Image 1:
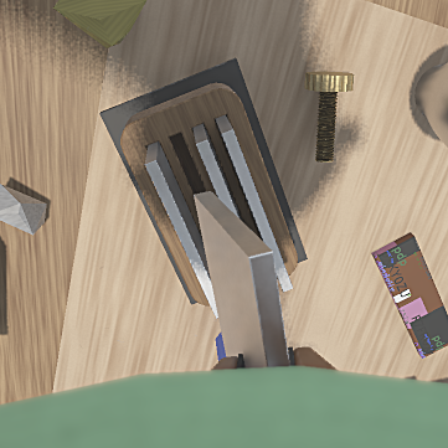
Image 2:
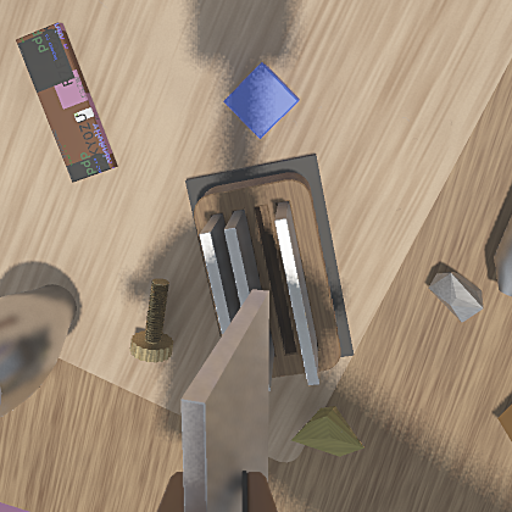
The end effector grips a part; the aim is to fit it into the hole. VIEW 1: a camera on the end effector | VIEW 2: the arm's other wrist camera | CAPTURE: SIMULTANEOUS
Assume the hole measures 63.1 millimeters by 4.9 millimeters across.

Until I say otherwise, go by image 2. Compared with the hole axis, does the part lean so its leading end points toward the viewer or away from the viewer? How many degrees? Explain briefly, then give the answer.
Leading end at (260, 407)
30 mm back along its center line: (226, 492)
If it were straight, that would be at (250, 490)
The difference has a component of 7.3 px away from the viewer
At about 4.44 px/mm, that's 7.3 / 4.44 = 1.6 mm
Its back end leans asin(1.6 / 30) = 3° that way, so its leading end points toward the viewer
Answer: 3° toward
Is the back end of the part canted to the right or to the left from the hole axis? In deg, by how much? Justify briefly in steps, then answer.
Leading end at (260, 407)
30 mm back along its center line: (226, 492)
If it were straight, that would be at (250, 490)
The difference has a component of 23.2 px to the left
At about 5.07 px/mm, that's 23.2 / 5.07 = 4.6 mm
Its back end leans asin(4.6 / 30) = 9° that way, so its leading end points to the right
Answer: 9° left
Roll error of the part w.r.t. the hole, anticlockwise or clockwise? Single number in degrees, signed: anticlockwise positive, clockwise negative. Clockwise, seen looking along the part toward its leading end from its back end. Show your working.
Across its leading end, its midline runs from (252, 405) to (268, 408)
Matched to the hole, that would run from (253, 407) to (268, 406)
So it's rolled about 12° clockwise
Answer: -12
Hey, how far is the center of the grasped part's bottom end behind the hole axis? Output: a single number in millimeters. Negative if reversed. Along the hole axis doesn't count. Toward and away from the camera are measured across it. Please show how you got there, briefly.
Image 2: leading end at (260, 407), hole at (276, 281)
Image 1: leading end at (225, 312), hole at (207, 211)
Let g be the gap along the axis, d the offset away from image 2's camera, and s the offset to the right in image 2
s ≈ 0.4 mm
In image 2 it looks 31.2 mm out along the axis: 0.33 g + 0.94 d = 31.2
In image 1 it looks 25.6 mm out along the axis: 0.3 g - 0.95 d - 0.1 s = 25.6
Solving: g = 90.2 mm, d = 1.5 mm
Answer: 1.5
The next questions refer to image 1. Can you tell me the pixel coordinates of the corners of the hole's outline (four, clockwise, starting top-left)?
(168, 137), (181, 132), (241, 276), (230, 280)
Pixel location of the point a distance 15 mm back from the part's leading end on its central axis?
(240, 337)
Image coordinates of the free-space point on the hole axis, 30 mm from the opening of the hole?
(212, 236)
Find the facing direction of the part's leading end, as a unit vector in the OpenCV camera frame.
[-0.30, -0.35, 0.89]
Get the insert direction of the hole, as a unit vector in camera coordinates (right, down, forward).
[-0.15, -0.42, 0.90]
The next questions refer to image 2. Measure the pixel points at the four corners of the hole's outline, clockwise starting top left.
(254, 207), (266, 205), (296, 352), (285, 354)
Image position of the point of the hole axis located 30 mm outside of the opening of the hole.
(272, 309)
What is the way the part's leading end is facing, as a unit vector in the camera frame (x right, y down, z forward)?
[0.27, -0.21, 0.94]
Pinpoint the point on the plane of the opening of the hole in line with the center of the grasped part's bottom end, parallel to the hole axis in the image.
(276, 285)
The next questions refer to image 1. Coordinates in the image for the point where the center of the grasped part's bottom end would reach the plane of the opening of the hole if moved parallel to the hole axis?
(206, 207)
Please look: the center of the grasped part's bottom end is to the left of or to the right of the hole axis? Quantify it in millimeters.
0.3 mm left
